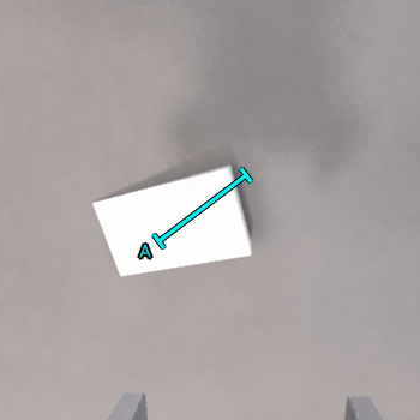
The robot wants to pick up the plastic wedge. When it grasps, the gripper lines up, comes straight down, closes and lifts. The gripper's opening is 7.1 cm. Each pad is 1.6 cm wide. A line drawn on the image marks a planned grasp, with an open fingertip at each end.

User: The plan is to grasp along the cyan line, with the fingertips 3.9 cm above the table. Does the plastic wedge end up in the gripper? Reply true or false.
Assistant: false
